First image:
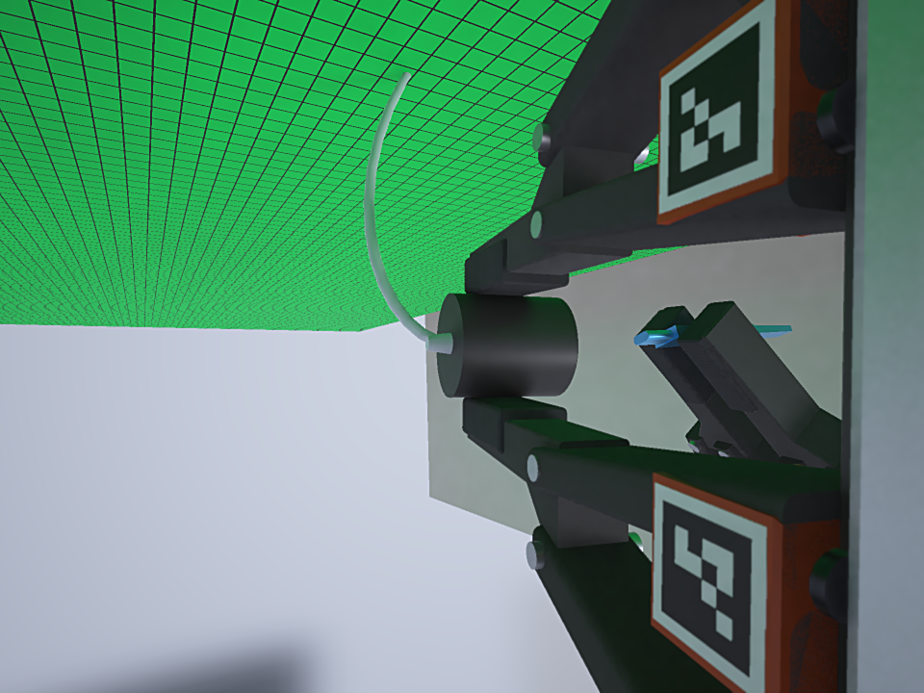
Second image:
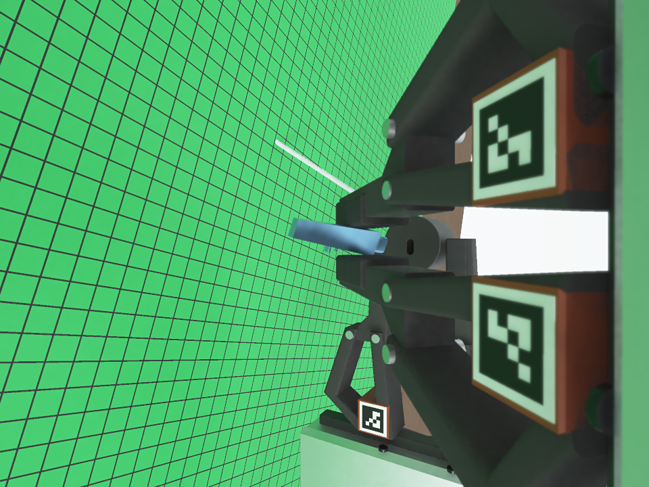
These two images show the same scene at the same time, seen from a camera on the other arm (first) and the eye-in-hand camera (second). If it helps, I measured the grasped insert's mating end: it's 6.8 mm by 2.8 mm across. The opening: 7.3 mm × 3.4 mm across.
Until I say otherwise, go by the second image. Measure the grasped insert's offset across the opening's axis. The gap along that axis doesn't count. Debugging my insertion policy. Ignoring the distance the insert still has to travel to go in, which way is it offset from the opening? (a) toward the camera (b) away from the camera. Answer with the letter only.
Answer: b
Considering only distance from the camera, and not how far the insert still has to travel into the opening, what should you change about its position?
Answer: Move it closer to the camera
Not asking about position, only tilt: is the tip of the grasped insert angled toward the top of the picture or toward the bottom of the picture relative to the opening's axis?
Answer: Down
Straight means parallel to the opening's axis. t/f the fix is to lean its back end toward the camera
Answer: true
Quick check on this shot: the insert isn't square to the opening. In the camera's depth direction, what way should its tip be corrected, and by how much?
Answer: Away from the camera, 3°
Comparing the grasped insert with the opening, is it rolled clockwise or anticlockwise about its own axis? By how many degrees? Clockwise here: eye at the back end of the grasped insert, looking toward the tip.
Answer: Clockwise, 19°
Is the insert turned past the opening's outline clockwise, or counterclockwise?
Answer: clockwise
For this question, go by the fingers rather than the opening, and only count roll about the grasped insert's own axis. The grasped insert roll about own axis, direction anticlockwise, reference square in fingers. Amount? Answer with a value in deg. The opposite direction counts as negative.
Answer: -19
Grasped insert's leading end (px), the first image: [640, 338]
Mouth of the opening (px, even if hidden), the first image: [557, 345]
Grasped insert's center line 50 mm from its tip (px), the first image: [766, 331]
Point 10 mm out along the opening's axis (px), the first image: [590, 345]
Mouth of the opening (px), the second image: [410, 246]
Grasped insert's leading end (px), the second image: [383, 245]
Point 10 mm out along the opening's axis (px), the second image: [402, 247]
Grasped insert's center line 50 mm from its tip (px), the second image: [310, 231]
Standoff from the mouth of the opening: 27 mm
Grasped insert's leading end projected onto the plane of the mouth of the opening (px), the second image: [405, 244]
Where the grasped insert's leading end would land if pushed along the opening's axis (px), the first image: [555, 336]
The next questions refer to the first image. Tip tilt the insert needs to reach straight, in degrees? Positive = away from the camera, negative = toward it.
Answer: +5°
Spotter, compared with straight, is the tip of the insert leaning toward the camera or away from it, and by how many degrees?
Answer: Toward the camera, 5°
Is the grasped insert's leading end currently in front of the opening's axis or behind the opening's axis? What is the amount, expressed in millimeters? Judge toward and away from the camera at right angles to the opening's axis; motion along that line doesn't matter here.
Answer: Behind, 1 mm
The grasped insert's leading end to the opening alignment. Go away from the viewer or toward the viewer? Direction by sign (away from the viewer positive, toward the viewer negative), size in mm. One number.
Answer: -1
